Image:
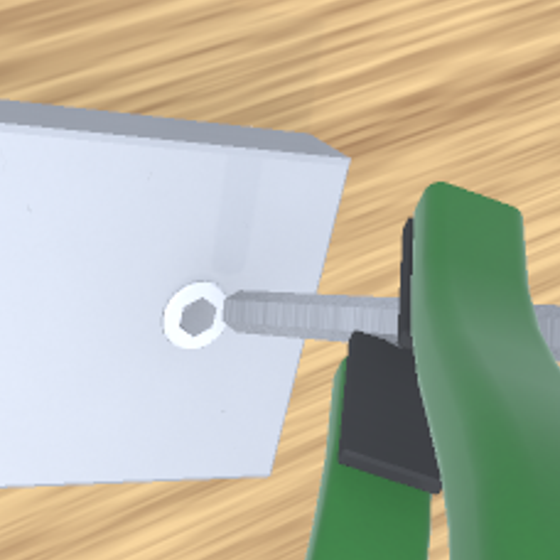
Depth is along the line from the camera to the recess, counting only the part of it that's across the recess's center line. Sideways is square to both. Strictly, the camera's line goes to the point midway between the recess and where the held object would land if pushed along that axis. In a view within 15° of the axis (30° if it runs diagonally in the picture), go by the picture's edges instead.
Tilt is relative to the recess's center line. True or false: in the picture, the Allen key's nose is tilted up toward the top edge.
False
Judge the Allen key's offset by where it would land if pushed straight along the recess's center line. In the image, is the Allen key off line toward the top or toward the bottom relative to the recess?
Toward the top
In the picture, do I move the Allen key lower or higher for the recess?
Move it lower in the picture.
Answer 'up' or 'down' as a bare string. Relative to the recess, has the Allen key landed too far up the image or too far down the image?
up
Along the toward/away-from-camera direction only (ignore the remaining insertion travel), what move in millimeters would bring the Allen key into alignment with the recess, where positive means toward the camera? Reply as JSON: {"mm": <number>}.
{"mm": 2.6}
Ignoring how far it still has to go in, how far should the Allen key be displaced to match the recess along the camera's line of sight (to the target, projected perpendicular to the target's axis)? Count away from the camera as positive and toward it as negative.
-2.6 mm
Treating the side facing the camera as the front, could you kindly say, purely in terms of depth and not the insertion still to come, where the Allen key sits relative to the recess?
Behind it
